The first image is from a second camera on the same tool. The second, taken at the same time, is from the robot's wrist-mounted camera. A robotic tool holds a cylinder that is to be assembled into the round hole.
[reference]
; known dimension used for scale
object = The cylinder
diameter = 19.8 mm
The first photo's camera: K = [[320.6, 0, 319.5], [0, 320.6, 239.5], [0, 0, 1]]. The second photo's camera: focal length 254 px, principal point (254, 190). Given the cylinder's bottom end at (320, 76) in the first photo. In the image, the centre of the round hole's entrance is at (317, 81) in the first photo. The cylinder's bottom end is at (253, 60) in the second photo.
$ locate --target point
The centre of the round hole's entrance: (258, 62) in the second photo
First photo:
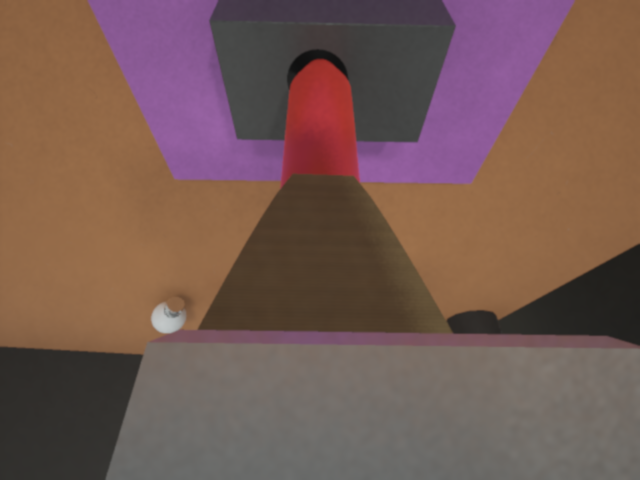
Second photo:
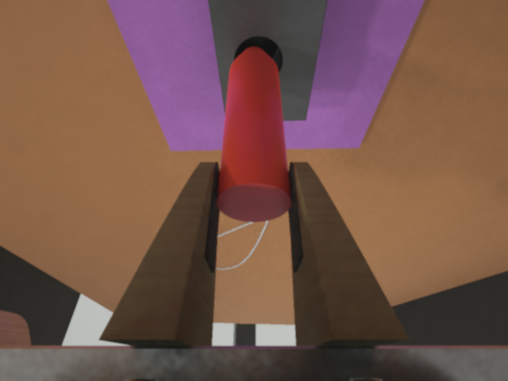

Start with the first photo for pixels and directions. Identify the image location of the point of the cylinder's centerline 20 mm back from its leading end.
(320, 111)
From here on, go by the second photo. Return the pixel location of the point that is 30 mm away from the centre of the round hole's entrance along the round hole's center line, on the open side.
(258, 106)
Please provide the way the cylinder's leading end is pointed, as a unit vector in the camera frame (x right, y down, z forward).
[0.00, -0.82, 0.57]
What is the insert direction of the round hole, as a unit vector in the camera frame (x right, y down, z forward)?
[0.00, -0.82, 0.57]
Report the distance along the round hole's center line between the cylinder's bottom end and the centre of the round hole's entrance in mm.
0.2 mm
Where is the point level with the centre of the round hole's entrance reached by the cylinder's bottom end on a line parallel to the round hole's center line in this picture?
(253, 60)
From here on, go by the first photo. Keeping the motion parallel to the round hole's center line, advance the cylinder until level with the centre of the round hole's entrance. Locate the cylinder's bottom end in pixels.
(320, 76)
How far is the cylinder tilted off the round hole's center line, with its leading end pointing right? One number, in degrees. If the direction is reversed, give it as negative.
-0.1
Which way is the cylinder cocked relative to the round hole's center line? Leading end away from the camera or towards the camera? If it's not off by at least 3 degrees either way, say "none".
none
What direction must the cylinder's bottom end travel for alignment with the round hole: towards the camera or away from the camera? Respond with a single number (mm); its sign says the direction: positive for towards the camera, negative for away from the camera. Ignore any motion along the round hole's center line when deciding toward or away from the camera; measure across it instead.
-1.8
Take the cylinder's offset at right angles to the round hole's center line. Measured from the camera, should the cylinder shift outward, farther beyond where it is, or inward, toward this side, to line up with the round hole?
Outward
